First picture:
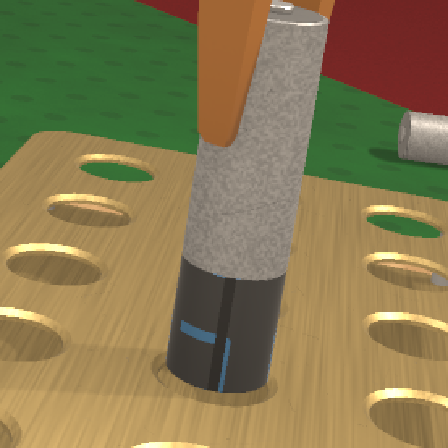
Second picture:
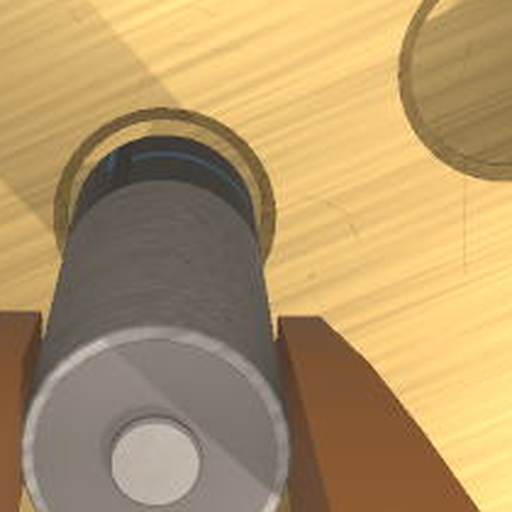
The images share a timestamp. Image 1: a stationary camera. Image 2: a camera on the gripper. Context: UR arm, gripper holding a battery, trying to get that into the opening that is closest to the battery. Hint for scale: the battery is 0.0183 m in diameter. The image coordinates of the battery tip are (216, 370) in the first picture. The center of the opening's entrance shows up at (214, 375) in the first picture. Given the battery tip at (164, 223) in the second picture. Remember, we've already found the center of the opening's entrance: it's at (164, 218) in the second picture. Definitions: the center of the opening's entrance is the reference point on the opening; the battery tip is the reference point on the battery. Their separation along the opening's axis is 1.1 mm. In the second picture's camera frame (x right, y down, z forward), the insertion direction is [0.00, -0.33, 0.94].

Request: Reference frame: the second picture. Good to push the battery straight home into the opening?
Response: Yes. It's lined up and straight, so slide it straight in.

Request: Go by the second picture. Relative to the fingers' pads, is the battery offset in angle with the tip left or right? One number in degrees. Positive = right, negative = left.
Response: 0
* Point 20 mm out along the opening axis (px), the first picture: (232, 269)
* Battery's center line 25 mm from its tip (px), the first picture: (238, 236)
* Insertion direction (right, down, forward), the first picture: [-0.14, 0.97, 0.20]
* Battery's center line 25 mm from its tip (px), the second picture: (161, 292)
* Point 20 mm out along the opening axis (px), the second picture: (163, 272)
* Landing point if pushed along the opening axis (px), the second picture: (164, 221)
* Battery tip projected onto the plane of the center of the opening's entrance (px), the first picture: (215, 376)
